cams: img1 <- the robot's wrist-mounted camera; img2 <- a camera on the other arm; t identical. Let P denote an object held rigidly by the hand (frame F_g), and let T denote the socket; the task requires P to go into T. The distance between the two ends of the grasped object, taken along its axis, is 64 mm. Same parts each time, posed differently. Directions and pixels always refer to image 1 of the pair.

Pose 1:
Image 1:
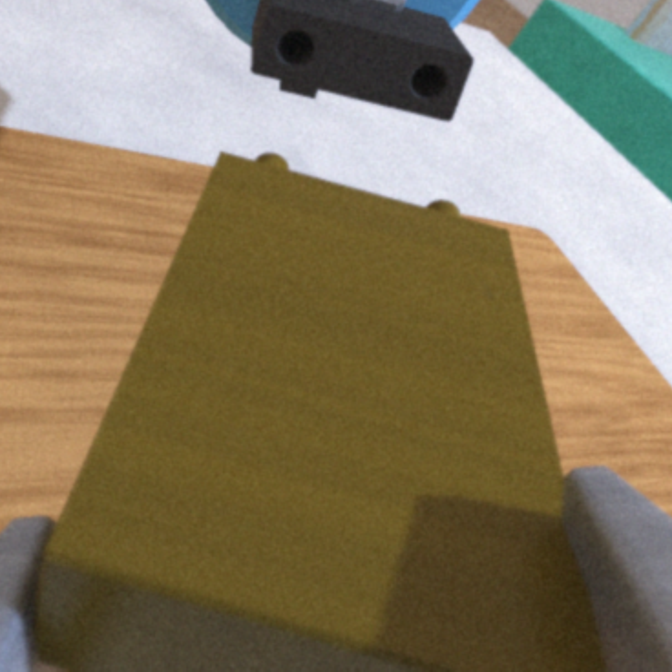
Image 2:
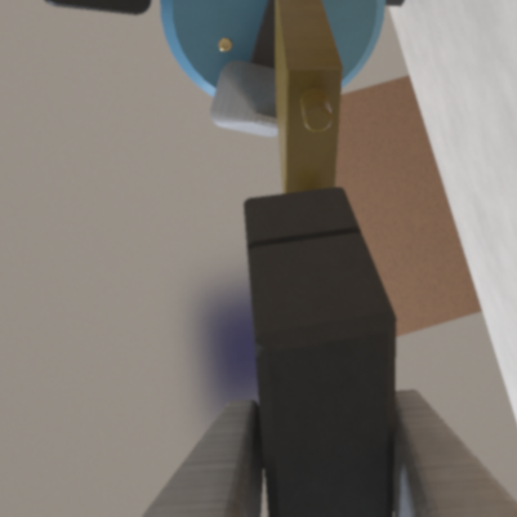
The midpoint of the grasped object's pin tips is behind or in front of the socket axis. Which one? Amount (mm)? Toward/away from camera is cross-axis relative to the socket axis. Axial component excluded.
5.1 mm behind
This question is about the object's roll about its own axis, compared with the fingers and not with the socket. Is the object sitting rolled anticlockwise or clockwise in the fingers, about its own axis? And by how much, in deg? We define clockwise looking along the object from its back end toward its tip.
17 degrees clockwise
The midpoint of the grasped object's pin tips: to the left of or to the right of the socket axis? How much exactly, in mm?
6.4 mm left
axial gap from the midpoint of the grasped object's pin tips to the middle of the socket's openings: 32.0 mm

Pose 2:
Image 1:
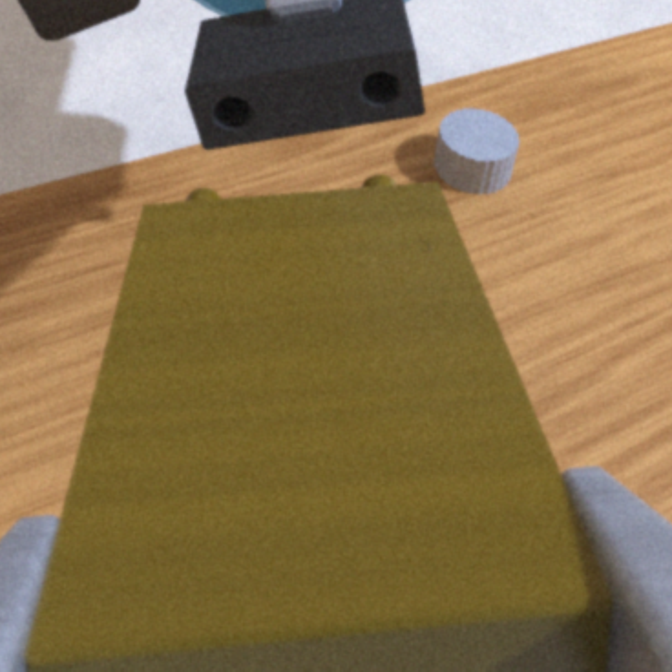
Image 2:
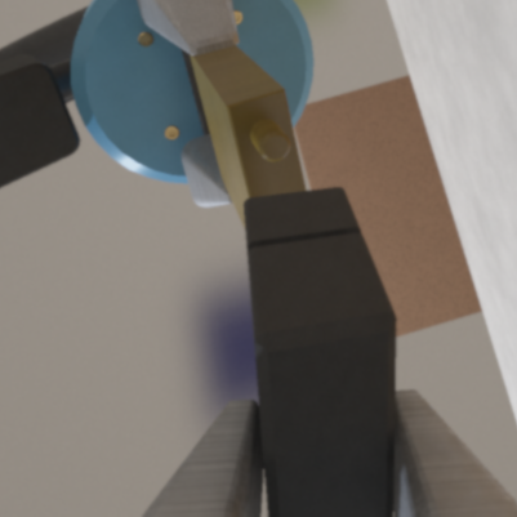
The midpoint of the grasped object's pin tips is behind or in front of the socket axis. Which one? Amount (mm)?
1.8 mm behind
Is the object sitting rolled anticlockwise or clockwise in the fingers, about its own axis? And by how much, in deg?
0 degrees
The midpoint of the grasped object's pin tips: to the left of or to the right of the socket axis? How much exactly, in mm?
2.1 mm left
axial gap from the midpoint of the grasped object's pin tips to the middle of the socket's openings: 21.1 mm

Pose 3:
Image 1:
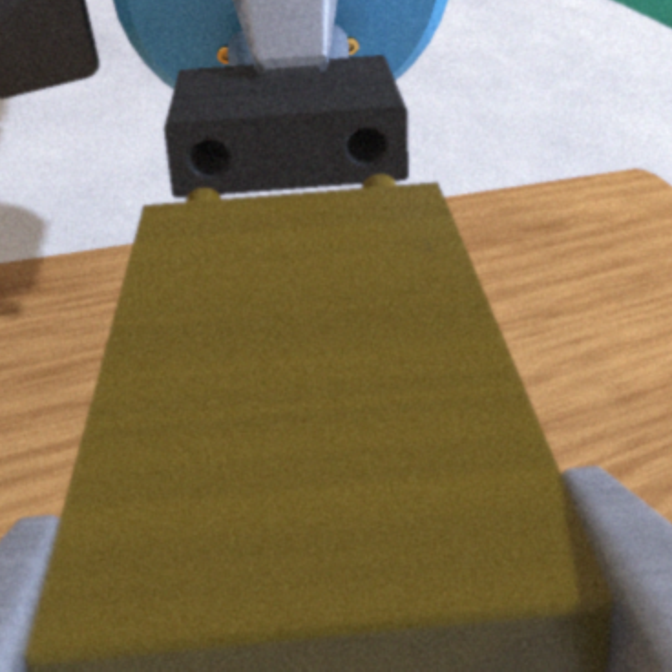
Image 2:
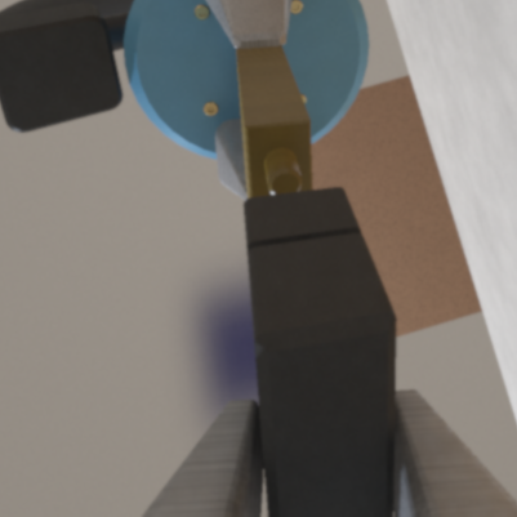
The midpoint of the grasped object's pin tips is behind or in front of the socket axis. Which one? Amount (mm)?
0.0 mm
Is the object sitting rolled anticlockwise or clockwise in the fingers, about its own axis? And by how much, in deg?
0 degrees
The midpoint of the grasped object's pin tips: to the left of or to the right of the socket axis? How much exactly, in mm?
0.0 mm
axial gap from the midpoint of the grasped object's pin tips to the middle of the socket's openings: 13.2 mm
